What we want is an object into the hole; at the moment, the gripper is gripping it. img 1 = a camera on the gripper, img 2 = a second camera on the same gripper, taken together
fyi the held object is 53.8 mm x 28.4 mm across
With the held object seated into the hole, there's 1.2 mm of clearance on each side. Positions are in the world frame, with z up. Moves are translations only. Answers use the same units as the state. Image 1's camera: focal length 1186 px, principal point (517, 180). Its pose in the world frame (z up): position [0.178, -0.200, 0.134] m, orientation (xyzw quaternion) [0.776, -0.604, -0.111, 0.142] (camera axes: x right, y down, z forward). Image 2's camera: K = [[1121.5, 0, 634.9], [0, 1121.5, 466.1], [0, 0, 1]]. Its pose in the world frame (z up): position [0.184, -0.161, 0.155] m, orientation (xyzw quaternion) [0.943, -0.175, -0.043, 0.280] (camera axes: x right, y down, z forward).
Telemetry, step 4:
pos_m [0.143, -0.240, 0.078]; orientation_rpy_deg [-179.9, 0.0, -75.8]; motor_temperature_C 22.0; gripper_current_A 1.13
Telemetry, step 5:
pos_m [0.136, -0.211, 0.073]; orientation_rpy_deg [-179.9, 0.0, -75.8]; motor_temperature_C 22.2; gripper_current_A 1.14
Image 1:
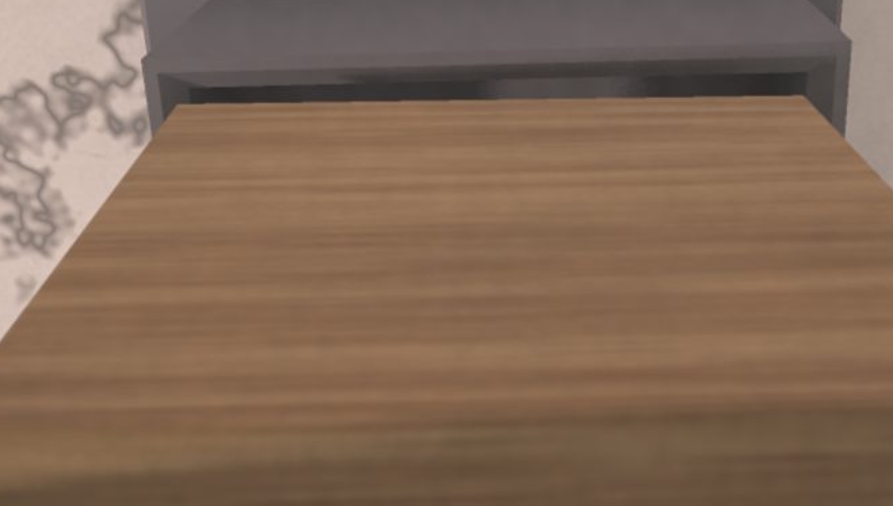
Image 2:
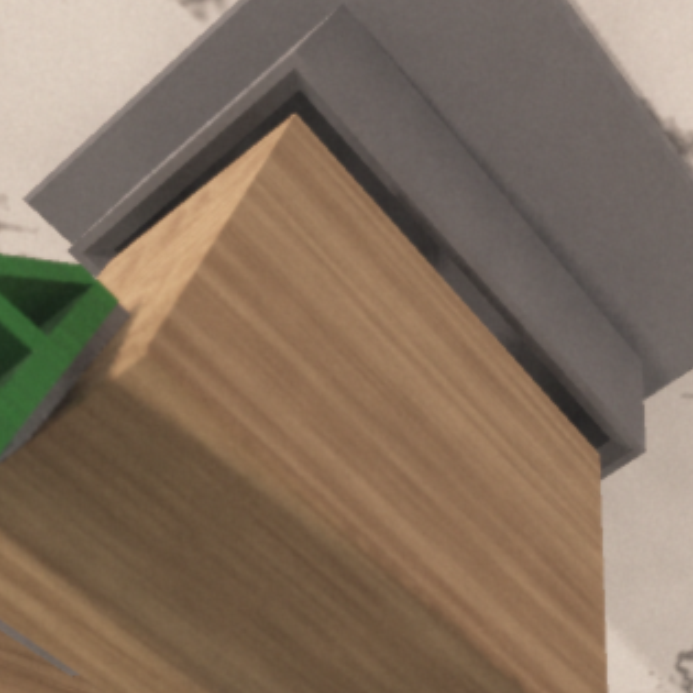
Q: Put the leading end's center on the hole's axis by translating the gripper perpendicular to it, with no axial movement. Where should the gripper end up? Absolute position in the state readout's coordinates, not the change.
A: [0.135, -0.212, 0.073]

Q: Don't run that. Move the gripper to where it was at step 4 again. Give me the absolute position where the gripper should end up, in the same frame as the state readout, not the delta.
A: [0.143, -0.240, 0.078]

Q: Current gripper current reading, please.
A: 1.14 A
